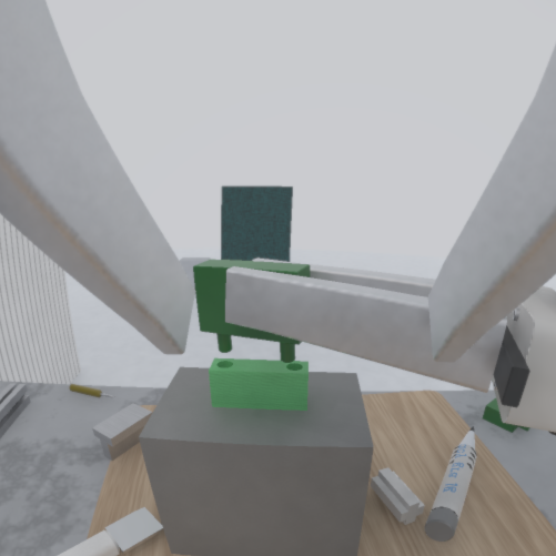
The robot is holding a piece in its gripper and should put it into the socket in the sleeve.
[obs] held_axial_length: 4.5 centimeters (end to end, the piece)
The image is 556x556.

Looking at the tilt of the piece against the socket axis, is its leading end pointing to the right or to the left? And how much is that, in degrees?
Right, 3.4°

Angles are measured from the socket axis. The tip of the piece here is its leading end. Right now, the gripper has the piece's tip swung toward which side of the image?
Right
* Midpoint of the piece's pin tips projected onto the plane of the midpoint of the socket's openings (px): (255, 364)
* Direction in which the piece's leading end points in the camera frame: [-0.01, 0.90, 0.44]

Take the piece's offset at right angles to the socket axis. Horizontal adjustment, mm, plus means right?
2 mm

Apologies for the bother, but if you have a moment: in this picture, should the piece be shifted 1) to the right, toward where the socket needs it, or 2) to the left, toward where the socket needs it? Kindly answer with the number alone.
1
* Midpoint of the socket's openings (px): (259, 365)
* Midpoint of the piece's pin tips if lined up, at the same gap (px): (259, 356)

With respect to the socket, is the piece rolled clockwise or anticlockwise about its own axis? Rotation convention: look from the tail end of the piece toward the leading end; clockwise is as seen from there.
Clockwise
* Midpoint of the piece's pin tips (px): (255, 355)
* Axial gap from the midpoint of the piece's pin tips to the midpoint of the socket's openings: 5 mm
